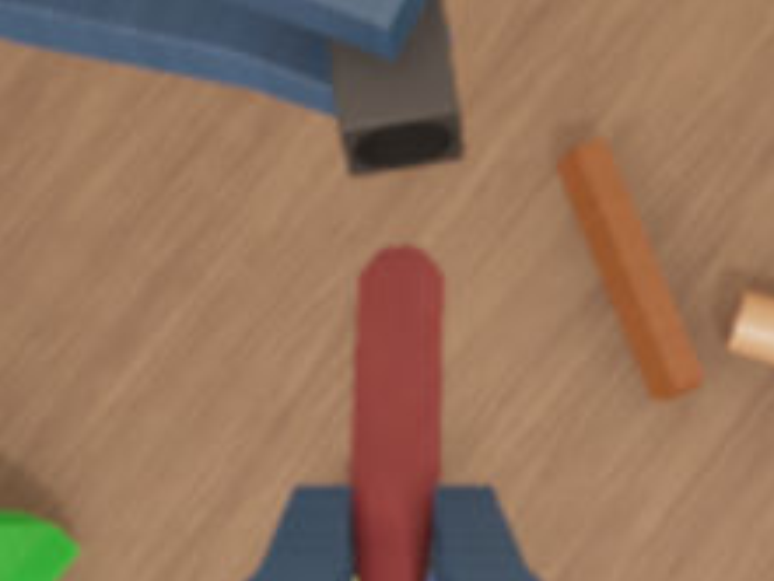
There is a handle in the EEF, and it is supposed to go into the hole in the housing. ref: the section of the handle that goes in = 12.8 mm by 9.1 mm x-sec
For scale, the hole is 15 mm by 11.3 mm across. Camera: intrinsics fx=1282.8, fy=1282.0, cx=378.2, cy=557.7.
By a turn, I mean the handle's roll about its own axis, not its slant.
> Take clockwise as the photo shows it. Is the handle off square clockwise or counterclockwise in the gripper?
counterclockwise

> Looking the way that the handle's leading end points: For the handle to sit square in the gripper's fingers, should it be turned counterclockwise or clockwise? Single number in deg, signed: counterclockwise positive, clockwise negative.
-9

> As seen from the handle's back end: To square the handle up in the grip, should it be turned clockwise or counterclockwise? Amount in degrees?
9 degrees clockwise
